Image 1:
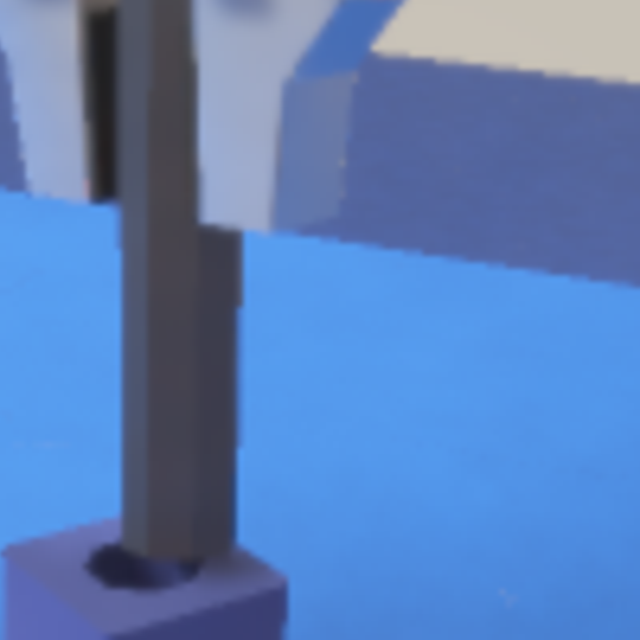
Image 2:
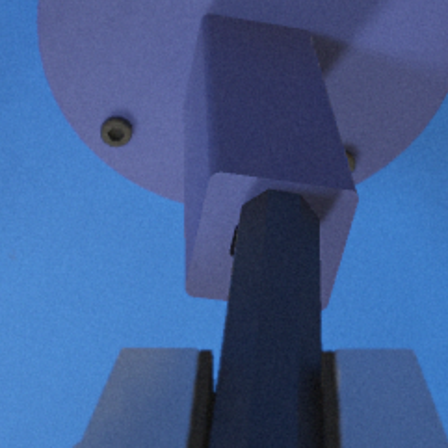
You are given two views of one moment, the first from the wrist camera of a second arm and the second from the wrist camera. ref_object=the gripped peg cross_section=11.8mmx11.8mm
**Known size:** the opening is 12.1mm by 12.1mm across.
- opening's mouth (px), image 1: (143, 564)
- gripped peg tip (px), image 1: (178, 543)
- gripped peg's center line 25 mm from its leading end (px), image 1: (181, 308)
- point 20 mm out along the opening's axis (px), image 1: (145, 387)
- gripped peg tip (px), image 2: (277, 226)
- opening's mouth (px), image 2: (270, 244)
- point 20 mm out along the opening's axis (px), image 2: (283, 335)
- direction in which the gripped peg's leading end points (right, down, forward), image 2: [0.04, -0.28, 0.96]
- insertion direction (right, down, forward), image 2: [-0.08, -0.39, 0.92]
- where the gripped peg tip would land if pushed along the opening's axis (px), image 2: (276, 220)
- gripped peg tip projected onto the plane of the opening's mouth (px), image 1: (178, 554)
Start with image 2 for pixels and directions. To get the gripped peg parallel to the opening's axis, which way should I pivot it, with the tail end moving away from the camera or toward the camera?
away
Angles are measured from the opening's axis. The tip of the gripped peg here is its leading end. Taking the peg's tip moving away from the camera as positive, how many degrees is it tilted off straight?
7°
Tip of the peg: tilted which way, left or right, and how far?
6° to the right
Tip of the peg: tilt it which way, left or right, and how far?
6° to the left
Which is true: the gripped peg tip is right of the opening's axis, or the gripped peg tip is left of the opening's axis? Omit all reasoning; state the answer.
right
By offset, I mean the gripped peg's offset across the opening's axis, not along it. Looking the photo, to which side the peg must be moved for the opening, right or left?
Left
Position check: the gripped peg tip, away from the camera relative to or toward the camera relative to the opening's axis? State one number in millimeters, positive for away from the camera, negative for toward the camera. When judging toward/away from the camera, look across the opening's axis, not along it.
-4.2
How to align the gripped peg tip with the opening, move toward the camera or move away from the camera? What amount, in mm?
away, 4.2 mm
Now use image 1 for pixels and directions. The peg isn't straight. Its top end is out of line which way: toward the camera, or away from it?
away
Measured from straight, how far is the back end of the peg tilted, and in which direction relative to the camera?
9°, away from the camera
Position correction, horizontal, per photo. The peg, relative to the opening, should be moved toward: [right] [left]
Left
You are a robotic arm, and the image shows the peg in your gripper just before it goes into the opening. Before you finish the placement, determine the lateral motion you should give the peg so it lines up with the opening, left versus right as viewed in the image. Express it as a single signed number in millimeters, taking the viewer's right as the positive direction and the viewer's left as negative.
-3.7 mm
